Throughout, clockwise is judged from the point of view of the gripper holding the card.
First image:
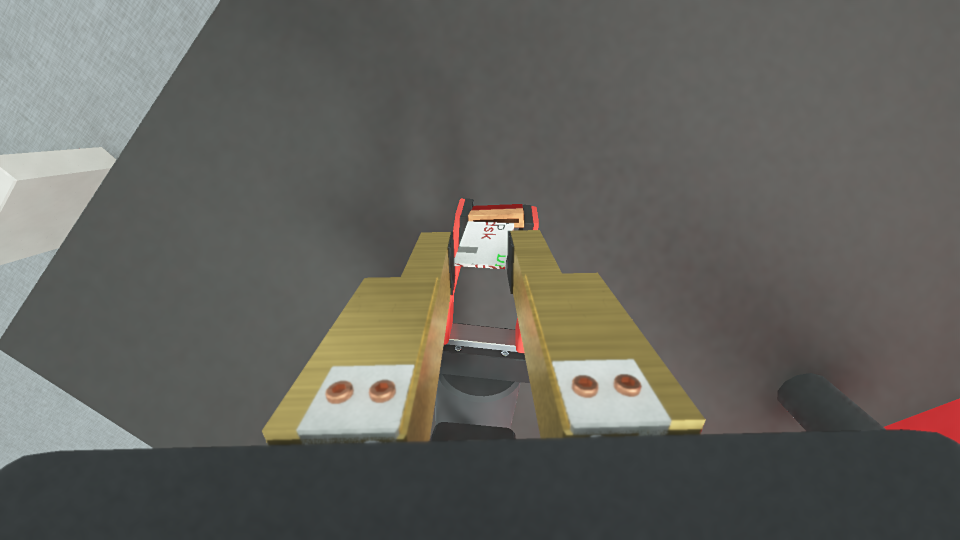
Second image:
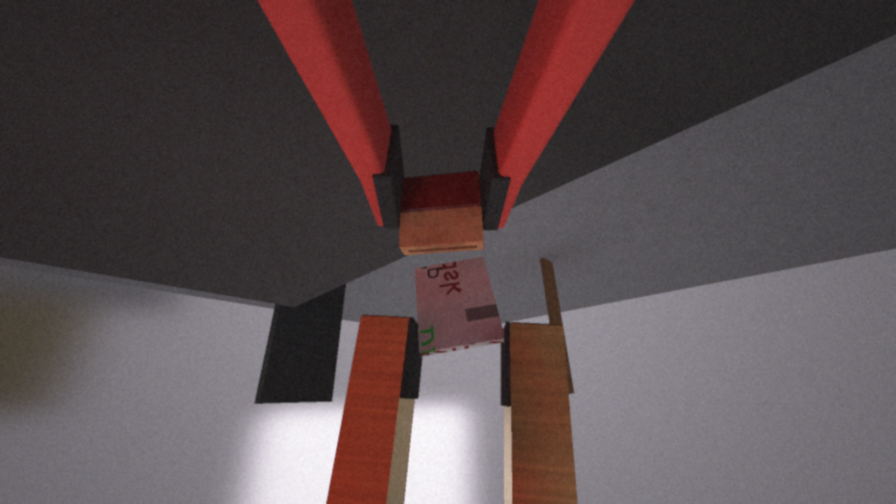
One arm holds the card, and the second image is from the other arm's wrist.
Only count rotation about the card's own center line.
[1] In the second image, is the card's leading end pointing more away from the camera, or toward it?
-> away

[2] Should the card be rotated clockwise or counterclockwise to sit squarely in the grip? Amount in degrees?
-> 4 deg clockwise
